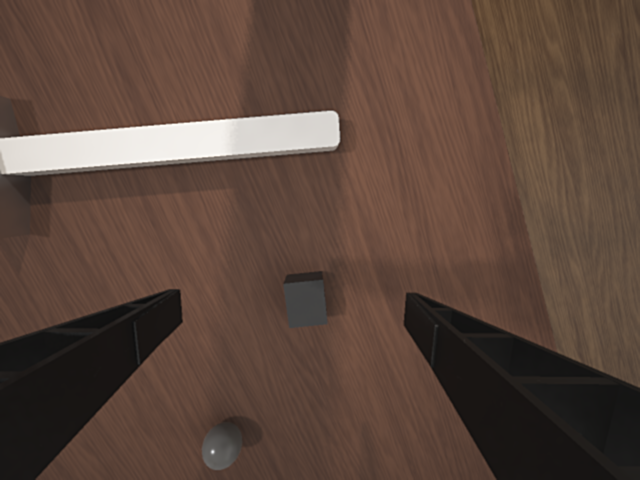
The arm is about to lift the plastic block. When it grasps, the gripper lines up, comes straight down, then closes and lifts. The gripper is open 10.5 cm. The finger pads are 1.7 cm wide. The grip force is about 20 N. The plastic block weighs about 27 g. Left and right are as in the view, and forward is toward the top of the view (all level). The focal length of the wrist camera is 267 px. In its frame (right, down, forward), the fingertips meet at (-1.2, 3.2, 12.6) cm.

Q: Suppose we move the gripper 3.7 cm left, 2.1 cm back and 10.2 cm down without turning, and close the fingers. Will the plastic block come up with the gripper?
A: No.
